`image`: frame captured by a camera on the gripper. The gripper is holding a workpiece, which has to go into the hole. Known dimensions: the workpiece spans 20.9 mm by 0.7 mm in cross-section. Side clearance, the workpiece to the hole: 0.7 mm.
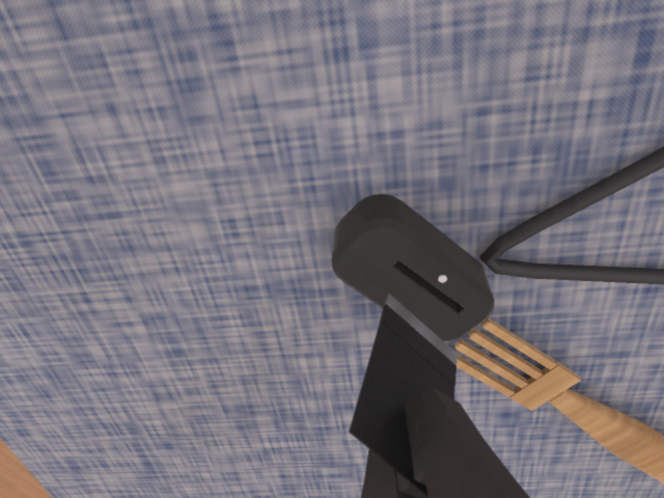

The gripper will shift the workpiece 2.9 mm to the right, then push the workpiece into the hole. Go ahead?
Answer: Not yet. Swing the workpiece's tail end 10° to the right and 8° further from the camera, pivoting on its tip. Then make that move, and push it straight in.
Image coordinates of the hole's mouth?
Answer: (429, 288)
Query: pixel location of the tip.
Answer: (422, 324)
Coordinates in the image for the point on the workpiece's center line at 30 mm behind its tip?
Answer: (405, 433)
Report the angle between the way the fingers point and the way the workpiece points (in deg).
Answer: 16°
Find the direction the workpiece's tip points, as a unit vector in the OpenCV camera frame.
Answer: [0.25, -0.47, 0.84]
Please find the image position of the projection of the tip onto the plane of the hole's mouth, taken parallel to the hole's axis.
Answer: (417, 288)
